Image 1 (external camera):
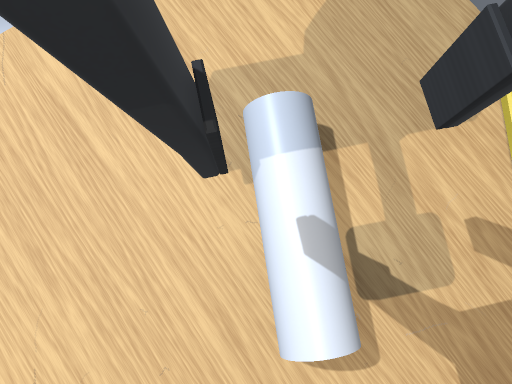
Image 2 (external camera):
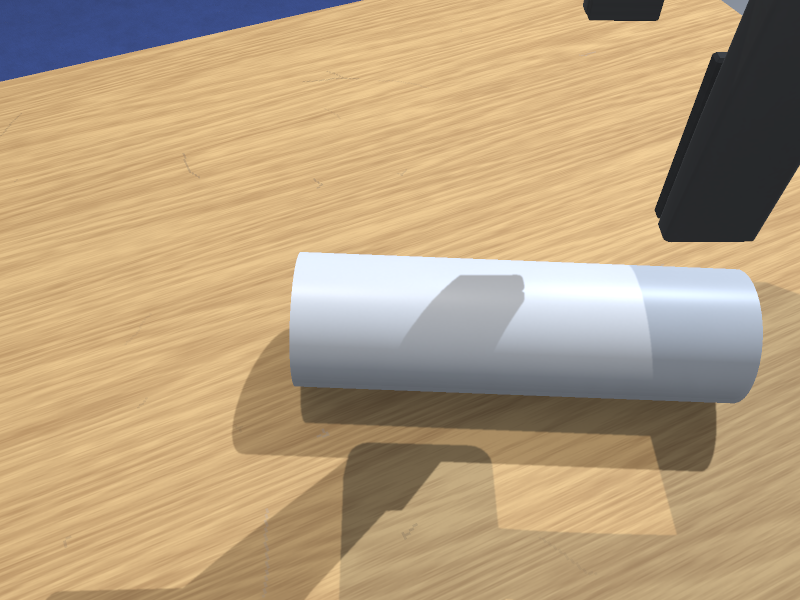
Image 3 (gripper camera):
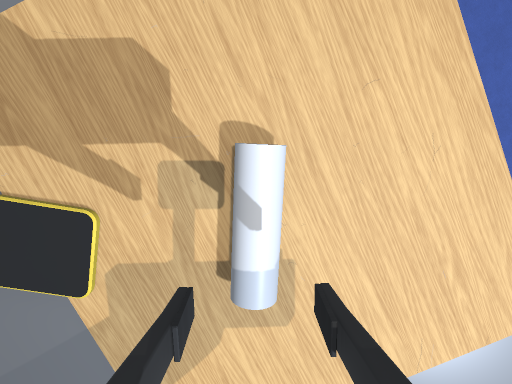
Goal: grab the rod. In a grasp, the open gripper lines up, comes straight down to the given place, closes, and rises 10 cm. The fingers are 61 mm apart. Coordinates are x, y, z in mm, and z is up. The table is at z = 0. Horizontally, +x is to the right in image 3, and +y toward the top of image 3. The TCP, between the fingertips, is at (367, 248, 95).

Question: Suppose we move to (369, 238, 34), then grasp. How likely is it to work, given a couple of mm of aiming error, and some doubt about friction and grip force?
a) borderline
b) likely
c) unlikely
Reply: c
